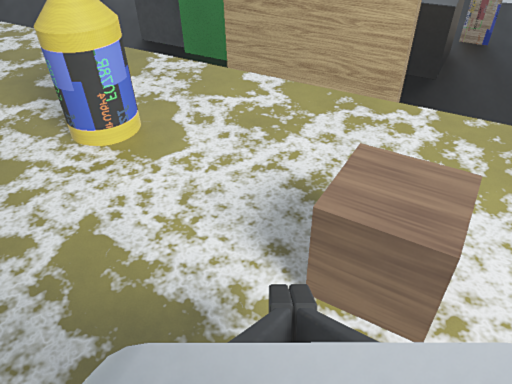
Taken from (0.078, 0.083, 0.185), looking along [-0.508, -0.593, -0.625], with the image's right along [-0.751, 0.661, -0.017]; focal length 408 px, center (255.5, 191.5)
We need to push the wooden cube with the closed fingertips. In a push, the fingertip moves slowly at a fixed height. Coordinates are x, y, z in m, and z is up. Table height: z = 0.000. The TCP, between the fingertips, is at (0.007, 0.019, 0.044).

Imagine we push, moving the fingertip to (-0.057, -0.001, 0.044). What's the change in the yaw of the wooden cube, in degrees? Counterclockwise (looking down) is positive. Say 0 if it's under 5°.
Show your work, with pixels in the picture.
The push goes from (288, 317) to (351, 219).
In the picture, it goes mostly up.
The center of mass is at (389, 237). Projected to the push's height, it's at (393, 219).
The push's line passes left of the center of mass.
Pushing up, left of the center of mass, turns it clockwise.
Answer: -24
